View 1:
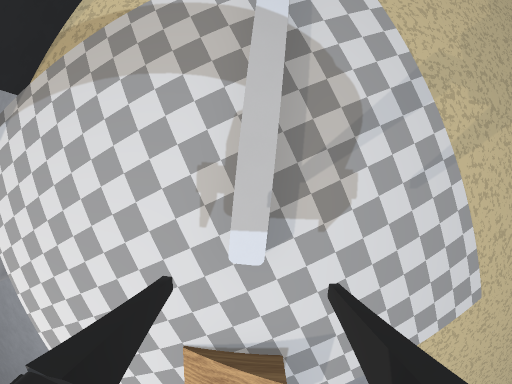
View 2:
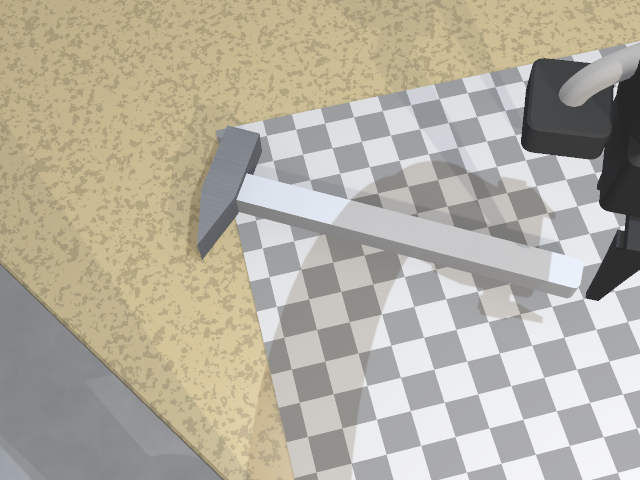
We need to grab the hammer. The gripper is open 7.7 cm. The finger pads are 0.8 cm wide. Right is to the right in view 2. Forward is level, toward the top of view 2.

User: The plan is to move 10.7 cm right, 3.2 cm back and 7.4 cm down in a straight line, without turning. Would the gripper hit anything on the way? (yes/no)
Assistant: yes
